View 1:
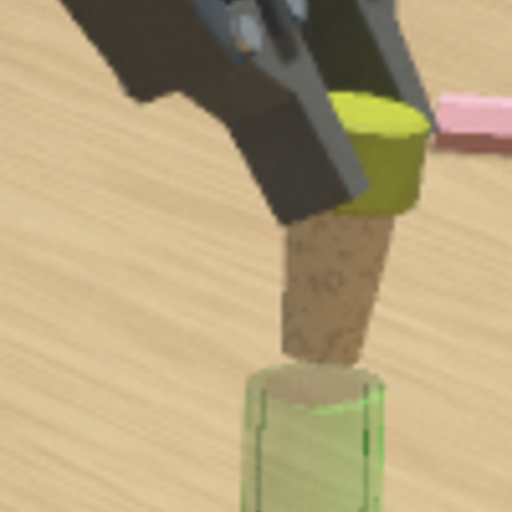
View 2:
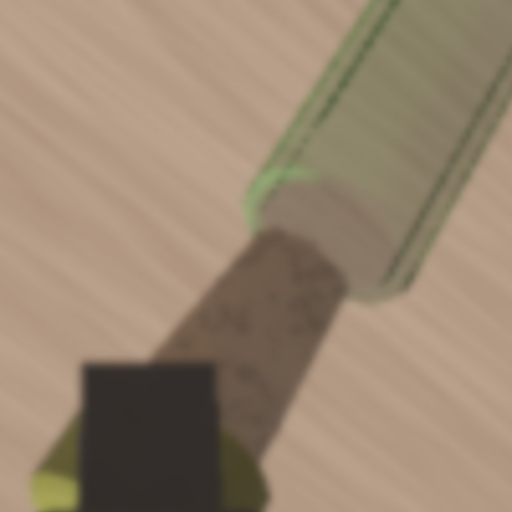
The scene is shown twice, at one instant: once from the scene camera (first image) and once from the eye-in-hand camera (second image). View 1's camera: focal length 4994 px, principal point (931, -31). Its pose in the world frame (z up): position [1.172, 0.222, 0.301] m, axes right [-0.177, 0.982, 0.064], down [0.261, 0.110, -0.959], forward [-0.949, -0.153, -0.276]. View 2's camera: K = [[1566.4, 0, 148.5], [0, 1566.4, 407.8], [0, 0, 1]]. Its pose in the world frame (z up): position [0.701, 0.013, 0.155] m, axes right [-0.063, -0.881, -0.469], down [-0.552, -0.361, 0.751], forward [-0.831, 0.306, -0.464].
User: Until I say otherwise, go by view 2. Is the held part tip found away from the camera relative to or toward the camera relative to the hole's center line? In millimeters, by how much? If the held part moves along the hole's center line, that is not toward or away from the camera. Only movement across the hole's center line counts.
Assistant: toward, 0.6 mm

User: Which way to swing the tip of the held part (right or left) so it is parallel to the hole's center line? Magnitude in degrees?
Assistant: left, 2 deg

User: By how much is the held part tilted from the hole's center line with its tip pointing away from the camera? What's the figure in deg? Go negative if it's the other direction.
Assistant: -8
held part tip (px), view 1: (319, 354)
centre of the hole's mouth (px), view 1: (315, 386)
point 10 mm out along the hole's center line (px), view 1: (317, 314)
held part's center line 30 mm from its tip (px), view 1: (354, 131)
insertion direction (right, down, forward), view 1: [-0.06, 0.96, 0.28]
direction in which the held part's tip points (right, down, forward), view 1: [-0.17, 0.97, 0.17]
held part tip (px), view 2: (300, 265)
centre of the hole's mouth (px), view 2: (328, 237)
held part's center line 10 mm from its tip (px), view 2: (246, 346)
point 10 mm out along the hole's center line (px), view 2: (283, 312)
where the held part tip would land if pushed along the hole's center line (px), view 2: (321, 229)
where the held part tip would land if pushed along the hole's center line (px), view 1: (318, 389)

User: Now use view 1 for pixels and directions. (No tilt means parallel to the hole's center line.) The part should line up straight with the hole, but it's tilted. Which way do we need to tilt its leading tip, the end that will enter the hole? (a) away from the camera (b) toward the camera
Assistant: a

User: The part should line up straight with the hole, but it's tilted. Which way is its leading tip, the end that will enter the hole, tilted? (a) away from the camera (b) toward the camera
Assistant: b
